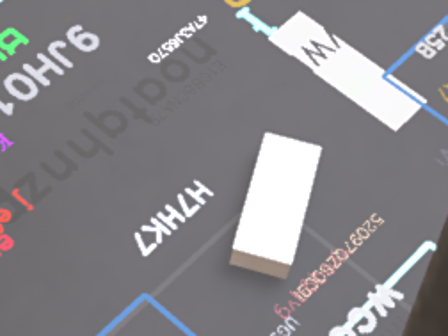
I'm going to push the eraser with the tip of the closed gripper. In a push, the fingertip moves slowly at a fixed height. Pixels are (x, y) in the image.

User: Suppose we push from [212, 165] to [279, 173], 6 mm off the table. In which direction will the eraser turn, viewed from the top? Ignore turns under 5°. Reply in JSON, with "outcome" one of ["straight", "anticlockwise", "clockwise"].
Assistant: {"outcome": "clockwise"}
